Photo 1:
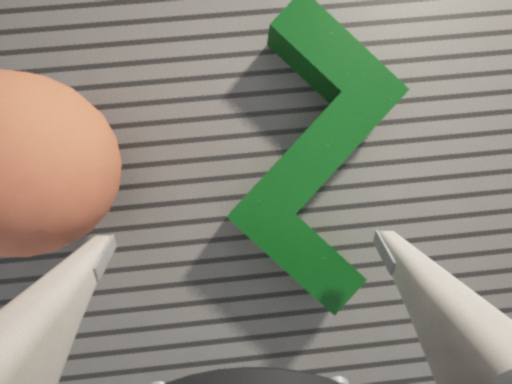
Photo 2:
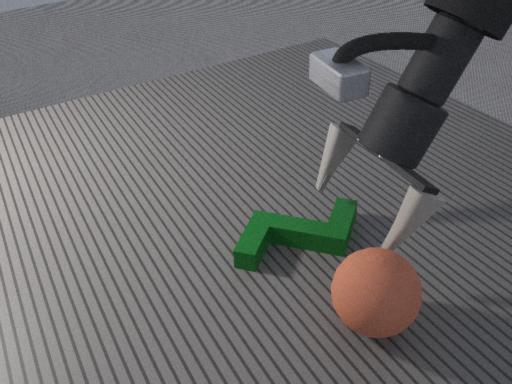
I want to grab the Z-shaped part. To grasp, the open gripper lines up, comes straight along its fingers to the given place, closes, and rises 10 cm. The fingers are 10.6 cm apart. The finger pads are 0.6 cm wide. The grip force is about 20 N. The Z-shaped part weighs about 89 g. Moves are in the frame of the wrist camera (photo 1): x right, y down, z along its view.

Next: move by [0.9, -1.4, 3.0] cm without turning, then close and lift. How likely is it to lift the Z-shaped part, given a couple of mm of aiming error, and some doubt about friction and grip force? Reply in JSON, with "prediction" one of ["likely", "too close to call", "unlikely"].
{"prediction": "likely"}

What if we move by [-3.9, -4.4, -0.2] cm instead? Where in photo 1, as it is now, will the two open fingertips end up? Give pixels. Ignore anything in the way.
[14, 131] and [279, 130]
